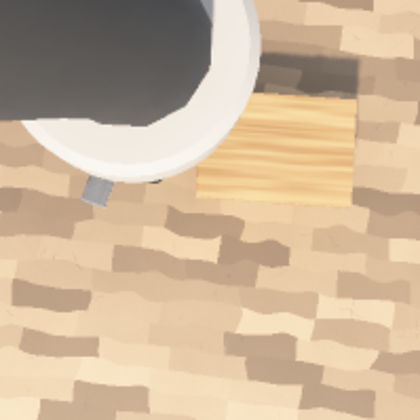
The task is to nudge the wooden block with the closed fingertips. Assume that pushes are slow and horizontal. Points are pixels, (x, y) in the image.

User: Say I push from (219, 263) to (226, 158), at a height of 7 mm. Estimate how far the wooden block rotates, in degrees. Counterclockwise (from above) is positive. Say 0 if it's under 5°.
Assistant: -38
